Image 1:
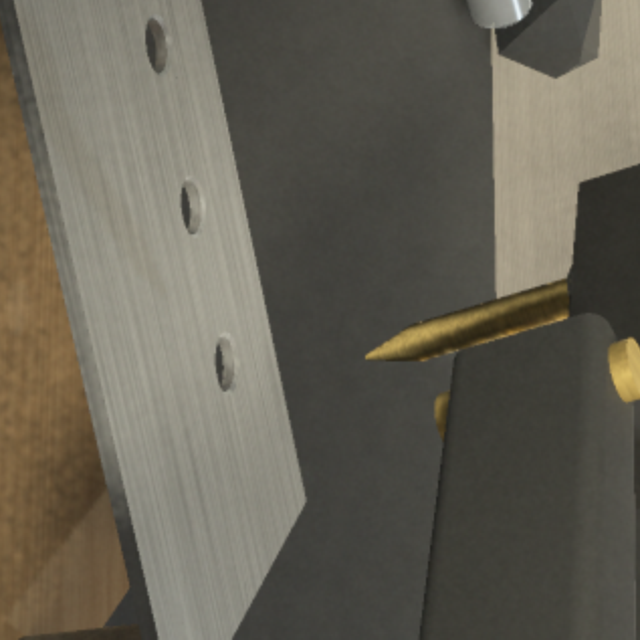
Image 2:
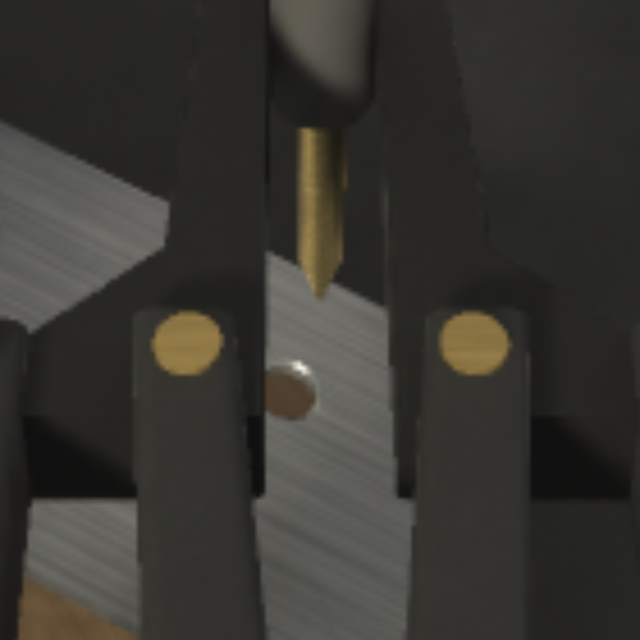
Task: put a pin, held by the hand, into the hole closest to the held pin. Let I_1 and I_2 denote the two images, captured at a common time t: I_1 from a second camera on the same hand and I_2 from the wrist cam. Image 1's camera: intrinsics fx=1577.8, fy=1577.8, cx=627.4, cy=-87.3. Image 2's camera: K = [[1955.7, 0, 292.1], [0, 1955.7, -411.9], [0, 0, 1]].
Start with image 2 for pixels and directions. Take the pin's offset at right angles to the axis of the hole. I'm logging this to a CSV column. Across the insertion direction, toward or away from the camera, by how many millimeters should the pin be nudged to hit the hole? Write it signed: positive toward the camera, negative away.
-2

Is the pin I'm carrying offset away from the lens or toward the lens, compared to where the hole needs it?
It's offset toward the lens.

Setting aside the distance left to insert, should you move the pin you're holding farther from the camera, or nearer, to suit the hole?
Farther

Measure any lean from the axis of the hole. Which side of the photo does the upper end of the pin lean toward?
The left.

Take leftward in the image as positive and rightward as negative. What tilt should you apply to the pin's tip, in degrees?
11°
